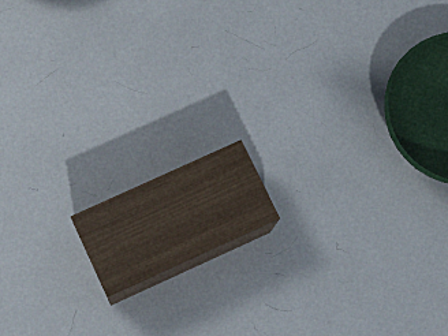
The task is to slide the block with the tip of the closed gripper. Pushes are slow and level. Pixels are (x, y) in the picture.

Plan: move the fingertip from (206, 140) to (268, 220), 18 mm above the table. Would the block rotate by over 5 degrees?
Yes
